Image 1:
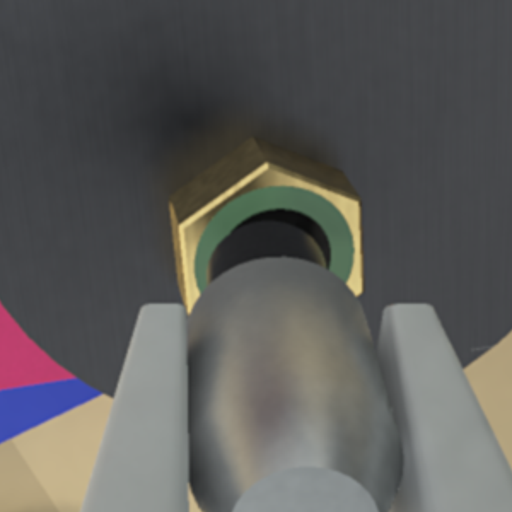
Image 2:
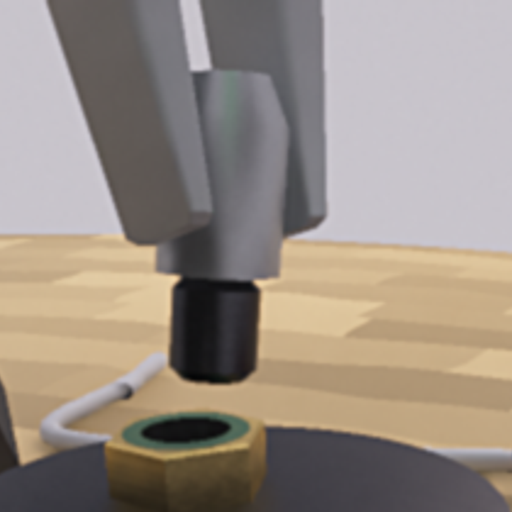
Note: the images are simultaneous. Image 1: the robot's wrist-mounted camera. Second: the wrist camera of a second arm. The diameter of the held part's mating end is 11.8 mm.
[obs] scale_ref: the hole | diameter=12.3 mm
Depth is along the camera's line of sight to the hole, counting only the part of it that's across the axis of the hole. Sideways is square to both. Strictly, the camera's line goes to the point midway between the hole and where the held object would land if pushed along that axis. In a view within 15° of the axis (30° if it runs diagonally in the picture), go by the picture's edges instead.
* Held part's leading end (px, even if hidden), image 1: (265, 267)
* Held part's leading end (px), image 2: (212, 379)
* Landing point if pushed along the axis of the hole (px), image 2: (214, 429)
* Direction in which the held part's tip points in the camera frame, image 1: [0.00, -0.44, 0.90]
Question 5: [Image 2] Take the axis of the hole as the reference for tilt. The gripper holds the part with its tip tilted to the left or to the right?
The tip is tilted to the left.
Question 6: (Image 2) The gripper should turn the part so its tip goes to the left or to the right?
So the tip goes to the right.
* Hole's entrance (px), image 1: (274, 261)
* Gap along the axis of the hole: 6.9 mm
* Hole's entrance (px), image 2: (185, 430)
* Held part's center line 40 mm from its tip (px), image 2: (228, 76)
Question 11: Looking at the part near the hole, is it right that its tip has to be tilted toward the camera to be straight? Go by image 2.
No
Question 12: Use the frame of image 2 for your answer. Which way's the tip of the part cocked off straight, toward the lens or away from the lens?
Toward
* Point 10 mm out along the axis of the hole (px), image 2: (181, 357)
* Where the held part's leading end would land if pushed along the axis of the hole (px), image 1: (251, 237)
